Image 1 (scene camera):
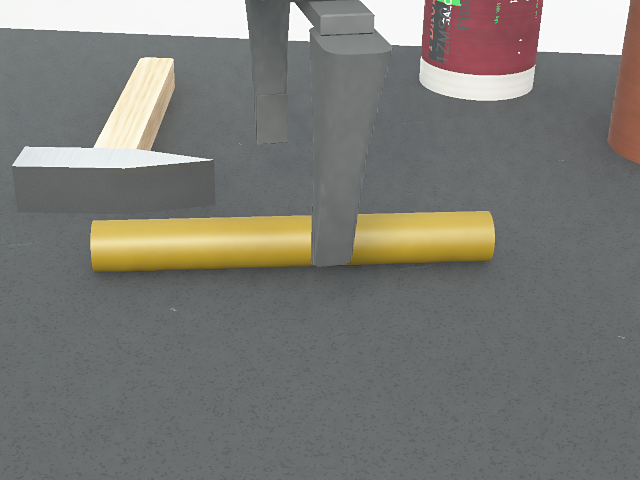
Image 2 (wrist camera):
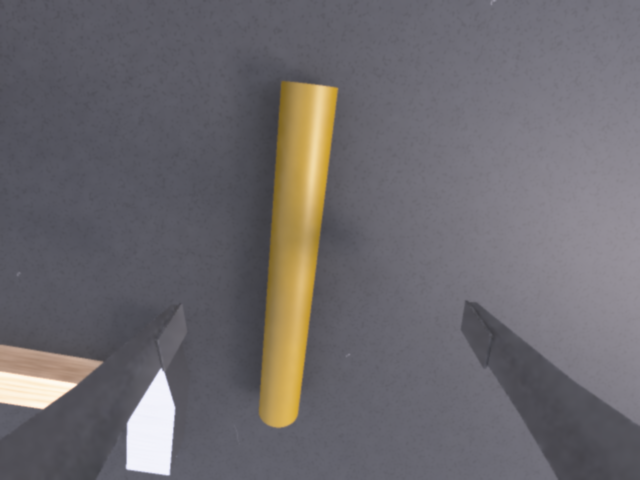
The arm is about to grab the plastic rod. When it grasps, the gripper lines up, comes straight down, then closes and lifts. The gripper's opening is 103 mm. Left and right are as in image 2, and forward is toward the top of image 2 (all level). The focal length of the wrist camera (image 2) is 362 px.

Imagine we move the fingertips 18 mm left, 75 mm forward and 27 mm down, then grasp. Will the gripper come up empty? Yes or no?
No
